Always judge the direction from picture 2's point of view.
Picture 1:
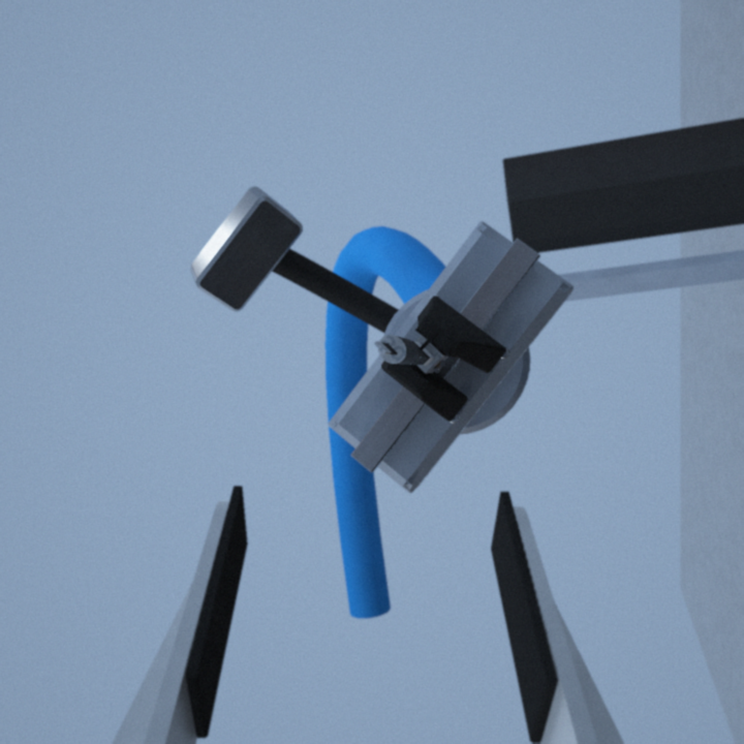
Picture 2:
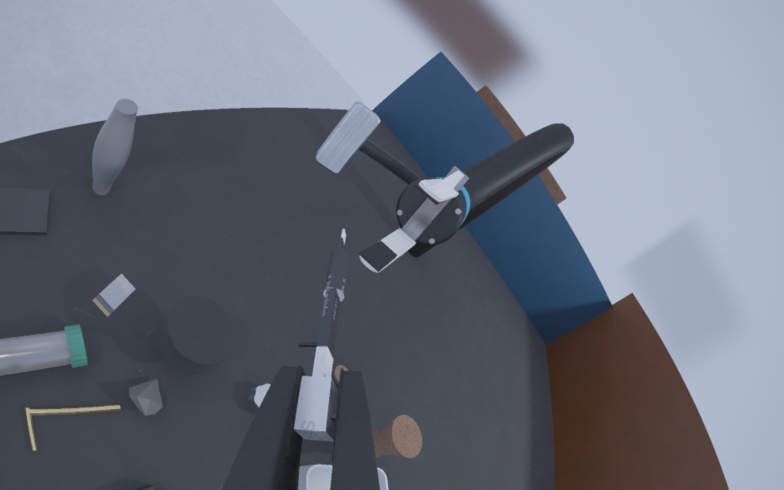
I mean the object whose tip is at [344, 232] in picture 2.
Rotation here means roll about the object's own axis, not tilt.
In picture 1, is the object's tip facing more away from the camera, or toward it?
toward

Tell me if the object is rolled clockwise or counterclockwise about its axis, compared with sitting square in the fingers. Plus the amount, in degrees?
7.3° counterclockwise

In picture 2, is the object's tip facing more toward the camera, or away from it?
away
